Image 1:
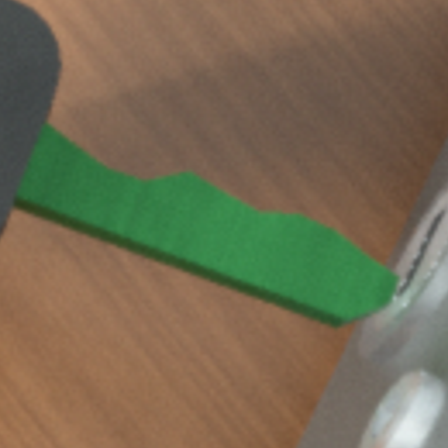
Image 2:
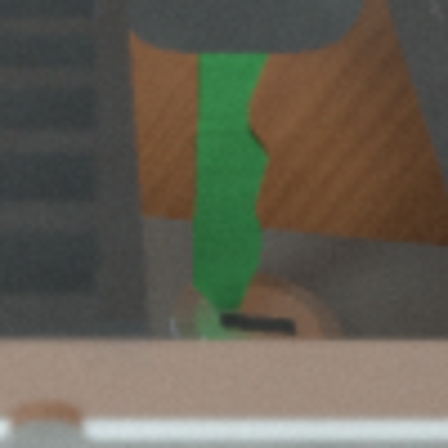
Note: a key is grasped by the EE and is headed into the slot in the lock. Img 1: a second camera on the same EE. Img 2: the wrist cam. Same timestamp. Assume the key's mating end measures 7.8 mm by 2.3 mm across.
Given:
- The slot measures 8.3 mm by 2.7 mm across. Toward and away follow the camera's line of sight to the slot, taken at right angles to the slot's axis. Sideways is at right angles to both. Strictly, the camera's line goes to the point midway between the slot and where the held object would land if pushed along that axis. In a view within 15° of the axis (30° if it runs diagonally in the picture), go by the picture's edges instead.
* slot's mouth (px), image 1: (422, 252)
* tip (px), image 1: (390, 294)
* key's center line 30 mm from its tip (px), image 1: (52, 169)
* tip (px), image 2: (227, 303)
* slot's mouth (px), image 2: (257, 324)
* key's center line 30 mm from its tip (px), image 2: (236, 61)
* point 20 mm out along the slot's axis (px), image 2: (287, 162)
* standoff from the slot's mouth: 0.3 mm
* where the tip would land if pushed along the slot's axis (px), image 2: (227, 306)
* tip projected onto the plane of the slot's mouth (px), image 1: (393, 296)

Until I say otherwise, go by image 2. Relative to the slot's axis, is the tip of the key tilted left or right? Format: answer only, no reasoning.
right

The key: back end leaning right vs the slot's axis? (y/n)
no

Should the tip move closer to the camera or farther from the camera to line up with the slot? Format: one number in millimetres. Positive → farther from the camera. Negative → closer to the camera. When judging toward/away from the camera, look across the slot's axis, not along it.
-1.9

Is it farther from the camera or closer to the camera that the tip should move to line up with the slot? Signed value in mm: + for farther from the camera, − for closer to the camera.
-1.9

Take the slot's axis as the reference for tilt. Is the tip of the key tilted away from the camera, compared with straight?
Yes

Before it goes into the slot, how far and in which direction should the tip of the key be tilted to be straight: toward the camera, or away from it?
3° toward the camera

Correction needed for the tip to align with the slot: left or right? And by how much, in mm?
right, 3.5 mm

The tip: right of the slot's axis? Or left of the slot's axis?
left
